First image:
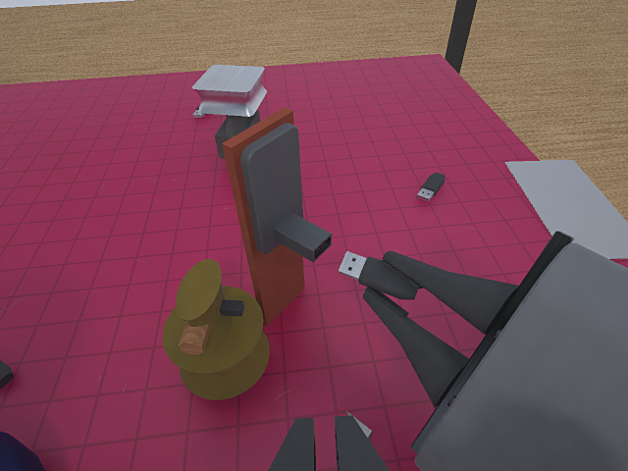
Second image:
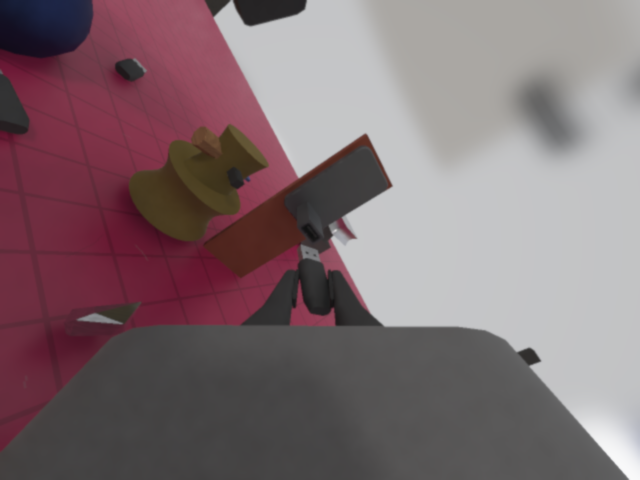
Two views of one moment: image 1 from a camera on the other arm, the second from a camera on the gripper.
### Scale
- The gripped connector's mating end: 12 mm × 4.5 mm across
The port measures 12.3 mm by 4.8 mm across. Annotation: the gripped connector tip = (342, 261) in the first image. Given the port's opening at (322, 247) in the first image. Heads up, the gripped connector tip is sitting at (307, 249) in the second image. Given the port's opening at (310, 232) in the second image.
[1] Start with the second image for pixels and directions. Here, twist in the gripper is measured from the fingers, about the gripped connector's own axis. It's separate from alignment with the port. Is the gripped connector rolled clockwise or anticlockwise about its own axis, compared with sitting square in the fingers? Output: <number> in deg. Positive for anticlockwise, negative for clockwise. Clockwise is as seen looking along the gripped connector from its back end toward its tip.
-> -33
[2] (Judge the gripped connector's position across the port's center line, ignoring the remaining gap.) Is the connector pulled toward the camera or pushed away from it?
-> pushed
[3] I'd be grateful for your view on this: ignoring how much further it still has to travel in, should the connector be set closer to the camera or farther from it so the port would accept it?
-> closer
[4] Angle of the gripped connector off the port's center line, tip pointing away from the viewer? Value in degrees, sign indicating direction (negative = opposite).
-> -10
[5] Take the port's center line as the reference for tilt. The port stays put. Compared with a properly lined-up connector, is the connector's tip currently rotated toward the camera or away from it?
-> The tip is rotated 10° toward the camera.
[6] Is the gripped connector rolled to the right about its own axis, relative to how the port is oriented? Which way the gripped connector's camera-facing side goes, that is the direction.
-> no
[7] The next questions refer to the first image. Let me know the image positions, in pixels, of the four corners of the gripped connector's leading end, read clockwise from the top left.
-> (346, 250), (347, 253), (338, 273), (337, 270)
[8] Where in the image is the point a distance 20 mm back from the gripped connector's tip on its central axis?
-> (377, 274)
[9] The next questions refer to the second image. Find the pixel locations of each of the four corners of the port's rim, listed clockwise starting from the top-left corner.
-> (302, 228), (308, 224), (319, 237), (313, 241)
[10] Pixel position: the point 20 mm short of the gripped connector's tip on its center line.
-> (313, 276)
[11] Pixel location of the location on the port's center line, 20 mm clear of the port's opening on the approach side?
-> (313, 251)
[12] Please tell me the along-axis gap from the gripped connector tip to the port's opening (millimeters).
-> 12
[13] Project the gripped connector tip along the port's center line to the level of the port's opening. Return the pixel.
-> (306, 238)
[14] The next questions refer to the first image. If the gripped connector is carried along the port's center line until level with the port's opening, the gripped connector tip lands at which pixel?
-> (324, 251)
